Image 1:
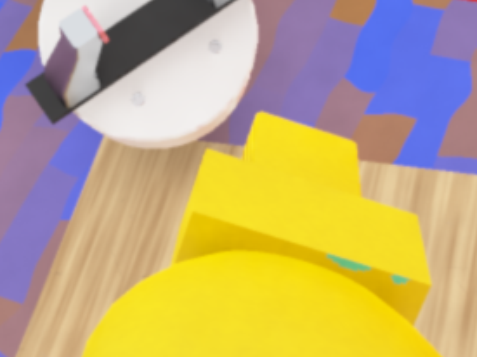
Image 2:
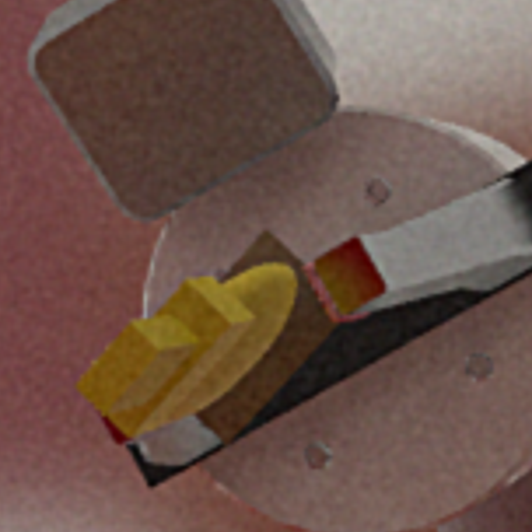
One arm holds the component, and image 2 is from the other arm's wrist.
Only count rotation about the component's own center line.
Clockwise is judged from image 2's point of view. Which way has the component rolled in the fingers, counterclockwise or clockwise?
Counterclockwise

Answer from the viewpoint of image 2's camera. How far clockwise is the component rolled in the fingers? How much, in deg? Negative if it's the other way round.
-17.3

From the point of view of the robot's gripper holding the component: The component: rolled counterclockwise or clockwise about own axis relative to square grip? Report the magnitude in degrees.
Clockwise, 17.3 degrees
